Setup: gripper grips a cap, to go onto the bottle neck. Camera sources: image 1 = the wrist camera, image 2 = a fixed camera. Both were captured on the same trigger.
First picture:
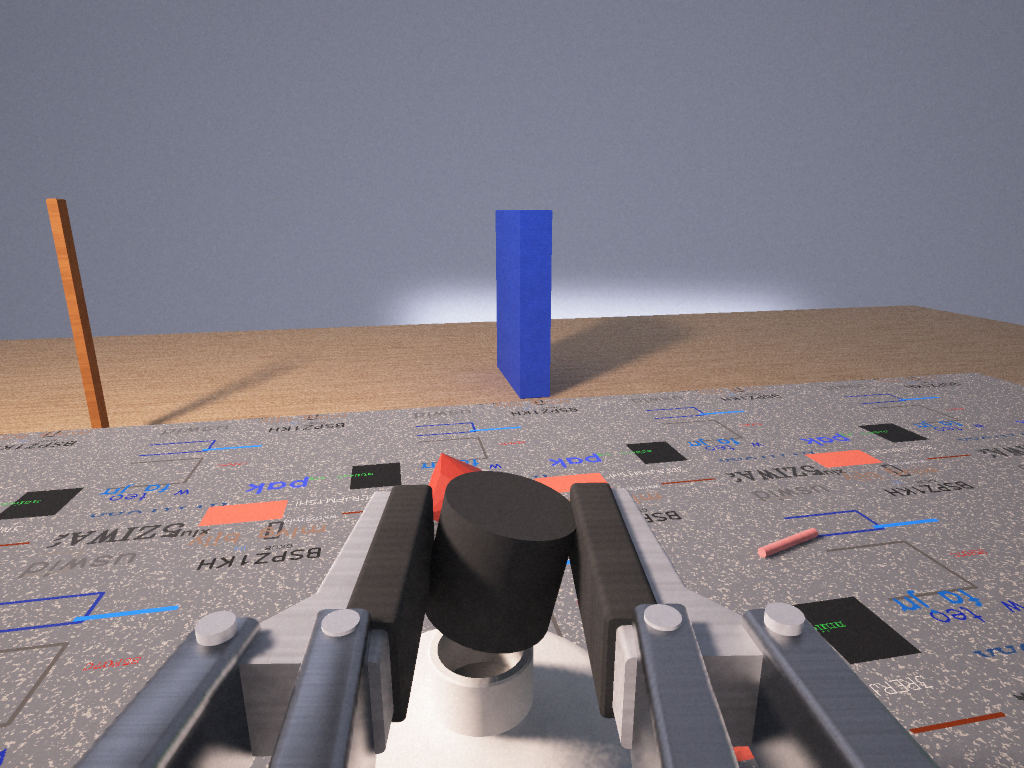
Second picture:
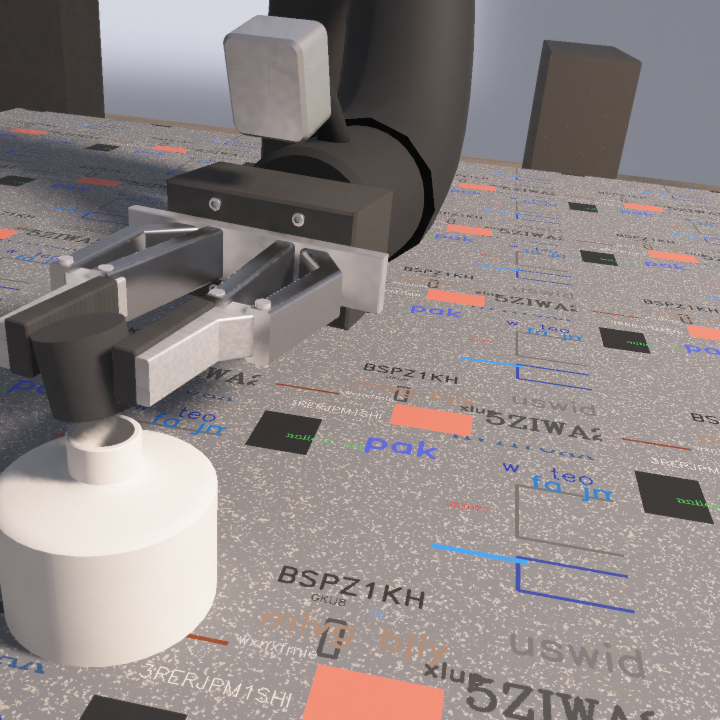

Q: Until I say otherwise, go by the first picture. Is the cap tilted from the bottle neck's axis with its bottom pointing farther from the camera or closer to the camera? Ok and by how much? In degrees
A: 1 deg farther
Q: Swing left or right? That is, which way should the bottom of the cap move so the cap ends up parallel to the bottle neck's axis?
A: Right
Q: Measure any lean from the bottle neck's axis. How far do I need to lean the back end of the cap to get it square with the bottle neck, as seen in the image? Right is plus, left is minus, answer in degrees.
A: -13°
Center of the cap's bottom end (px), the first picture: (486, 608)
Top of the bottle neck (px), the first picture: (480, 646)
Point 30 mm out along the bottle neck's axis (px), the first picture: (477, 504)
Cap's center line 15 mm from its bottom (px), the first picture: (503, 539)
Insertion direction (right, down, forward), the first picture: [0.00, 0.96, 0.27]
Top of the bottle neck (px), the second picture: (103, 431)
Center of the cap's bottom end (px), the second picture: (98, 403)
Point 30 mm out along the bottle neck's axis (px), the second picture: (97, 333)
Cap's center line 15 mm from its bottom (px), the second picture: (85, 353)
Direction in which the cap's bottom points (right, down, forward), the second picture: [0.12, 0.93, 0.35]
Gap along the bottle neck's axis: 8.5 mm
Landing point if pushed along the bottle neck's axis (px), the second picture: (100, 430)
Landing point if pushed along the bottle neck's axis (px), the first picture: (486, 645)
